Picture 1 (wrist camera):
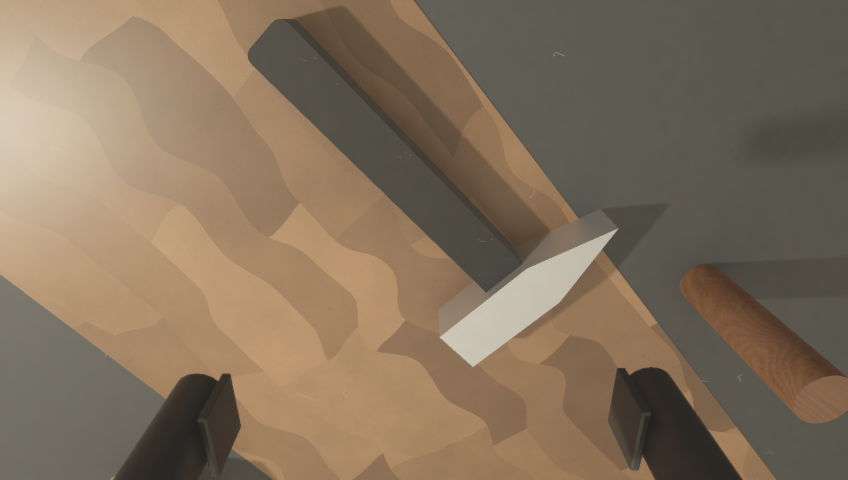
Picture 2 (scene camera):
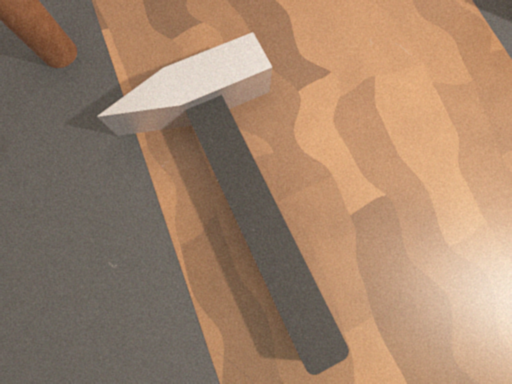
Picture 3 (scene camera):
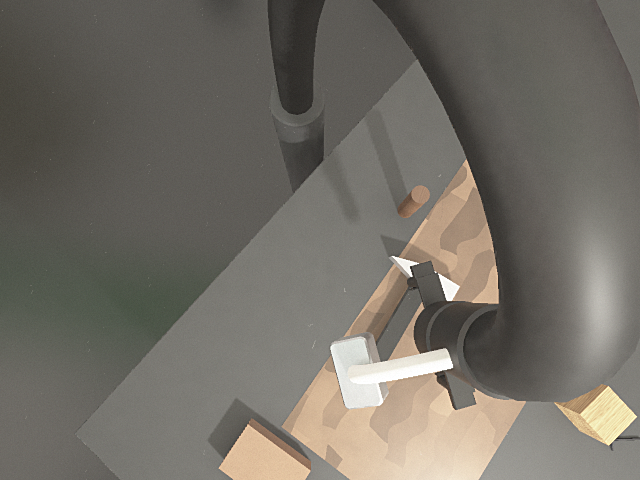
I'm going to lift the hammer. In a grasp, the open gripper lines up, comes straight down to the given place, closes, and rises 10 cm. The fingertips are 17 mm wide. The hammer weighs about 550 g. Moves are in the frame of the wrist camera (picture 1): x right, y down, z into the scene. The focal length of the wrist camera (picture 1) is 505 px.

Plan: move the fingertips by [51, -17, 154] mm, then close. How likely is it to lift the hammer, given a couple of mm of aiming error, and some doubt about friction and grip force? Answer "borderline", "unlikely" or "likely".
borderline

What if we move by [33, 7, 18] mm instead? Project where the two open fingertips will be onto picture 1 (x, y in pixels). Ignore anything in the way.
[377, 404] and [705, 400]

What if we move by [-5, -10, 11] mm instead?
[232, 349] and [577, 344]
